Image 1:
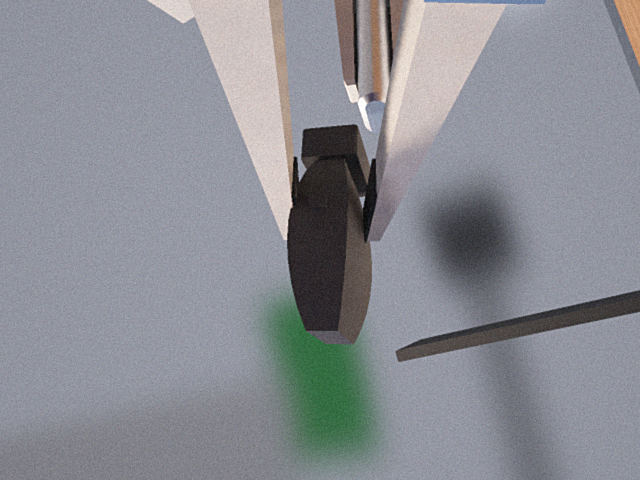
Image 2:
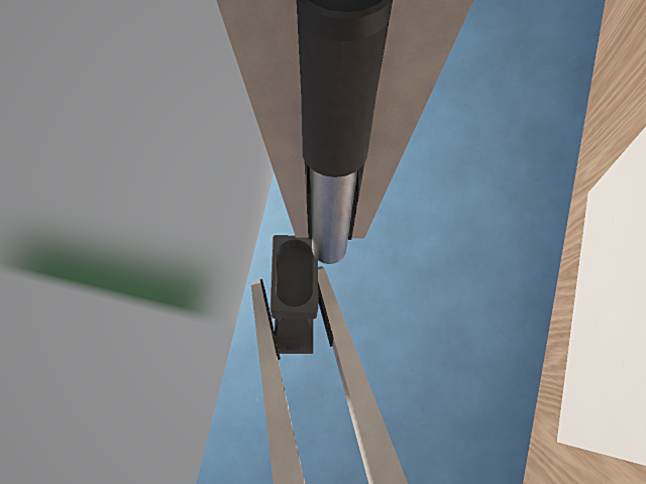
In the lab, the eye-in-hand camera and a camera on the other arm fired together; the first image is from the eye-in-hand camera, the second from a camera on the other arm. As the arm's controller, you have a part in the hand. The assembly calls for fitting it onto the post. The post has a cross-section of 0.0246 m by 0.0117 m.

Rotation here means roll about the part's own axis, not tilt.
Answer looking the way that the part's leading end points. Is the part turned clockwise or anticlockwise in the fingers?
anticlockwise
